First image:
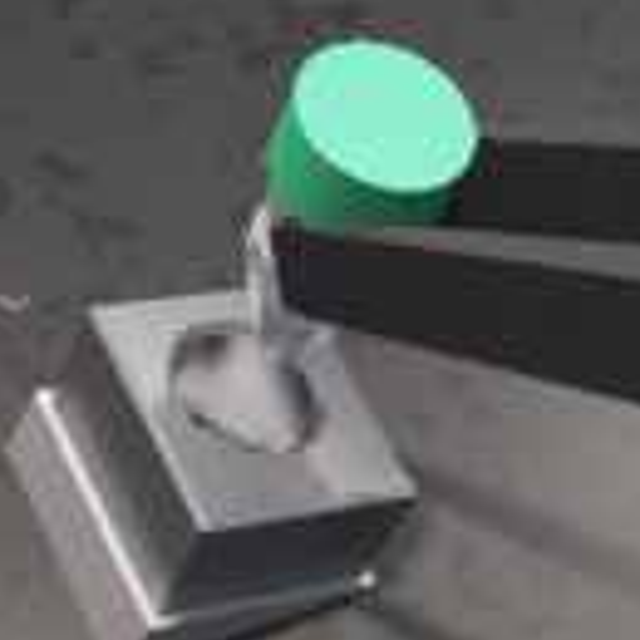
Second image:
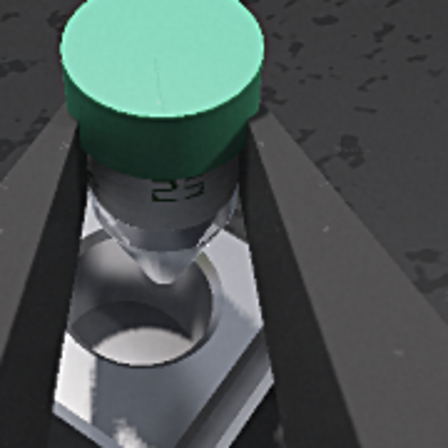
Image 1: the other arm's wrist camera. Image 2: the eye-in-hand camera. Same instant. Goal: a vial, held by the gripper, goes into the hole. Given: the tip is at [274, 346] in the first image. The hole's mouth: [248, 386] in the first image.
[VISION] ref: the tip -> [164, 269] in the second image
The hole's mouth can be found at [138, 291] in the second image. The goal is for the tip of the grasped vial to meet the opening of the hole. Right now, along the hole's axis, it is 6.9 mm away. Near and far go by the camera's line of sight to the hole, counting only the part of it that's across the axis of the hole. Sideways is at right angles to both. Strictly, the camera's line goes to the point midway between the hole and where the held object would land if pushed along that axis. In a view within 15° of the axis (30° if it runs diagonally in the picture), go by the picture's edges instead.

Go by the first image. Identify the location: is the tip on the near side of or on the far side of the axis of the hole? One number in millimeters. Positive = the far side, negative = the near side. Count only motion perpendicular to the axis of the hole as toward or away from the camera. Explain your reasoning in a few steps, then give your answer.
The first image: tip at [274, 346], hole at [248, 386]
The second image: tip at [164, 269], hole at [138, 291]
Let g be the gap along the axis, d the offset away from the first image's camera, and s the offset to the right in the first image
s ≈ 0.6 mm
In the first image it looks 7.5 mm out along the axis: 0.74 g + 0.68 d = 7.5
In the second image it looks 3.6 mm across the axis (right is positive): 0.96 d + 0.28 s = 3.6
Solving: g = 6.8 mm, d = 3.6 mm
So: +3.6
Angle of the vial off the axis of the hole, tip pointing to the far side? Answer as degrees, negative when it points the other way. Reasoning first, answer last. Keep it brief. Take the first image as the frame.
If it were straight, the vial would be seen about 49° from end-on
It's seen about 43° from end-on
Its rear end leans 49 - 43 = 6° to the near side, so its tip points to the far side
So: +6
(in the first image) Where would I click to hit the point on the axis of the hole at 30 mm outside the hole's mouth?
[318, 254]
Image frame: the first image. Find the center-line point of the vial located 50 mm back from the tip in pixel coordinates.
[382, 122]
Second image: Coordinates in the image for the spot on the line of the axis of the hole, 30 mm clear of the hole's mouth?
[156, 180]
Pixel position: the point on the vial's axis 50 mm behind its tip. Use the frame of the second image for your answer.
[162, 50]
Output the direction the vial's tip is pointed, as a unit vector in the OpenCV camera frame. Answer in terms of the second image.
[0.02, 0.71, 0.71]
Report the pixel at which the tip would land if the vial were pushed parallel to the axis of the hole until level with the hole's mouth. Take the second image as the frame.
[160, 293]
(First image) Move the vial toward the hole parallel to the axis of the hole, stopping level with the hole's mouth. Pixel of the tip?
[259, 375]
